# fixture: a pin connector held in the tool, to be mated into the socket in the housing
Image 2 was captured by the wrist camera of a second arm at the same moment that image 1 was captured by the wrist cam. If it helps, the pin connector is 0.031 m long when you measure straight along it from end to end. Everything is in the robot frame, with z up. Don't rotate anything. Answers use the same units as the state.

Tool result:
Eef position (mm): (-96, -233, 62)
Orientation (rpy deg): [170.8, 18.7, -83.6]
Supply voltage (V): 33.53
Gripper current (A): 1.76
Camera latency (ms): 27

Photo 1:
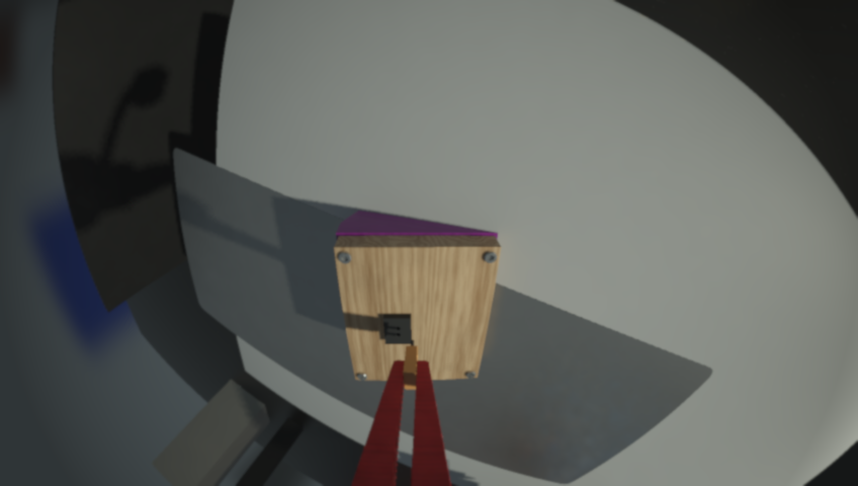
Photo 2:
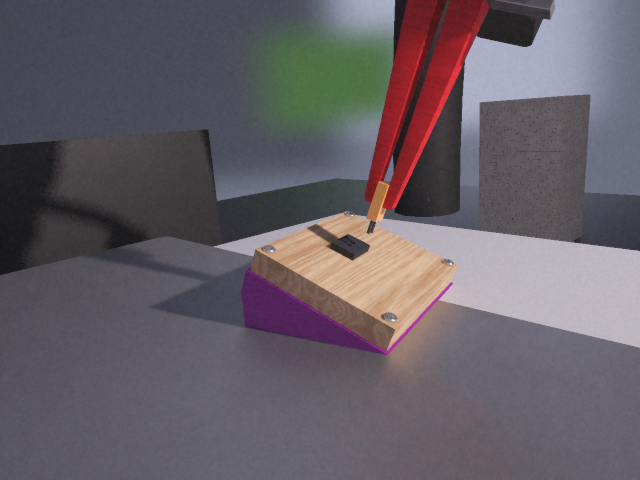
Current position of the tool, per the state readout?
(-96, -233, 62)
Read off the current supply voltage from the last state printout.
33.53 V
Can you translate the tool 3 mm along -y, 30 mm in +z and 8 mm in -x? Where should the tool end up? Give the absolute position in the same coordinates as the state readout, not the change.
(-104, -236, 92)
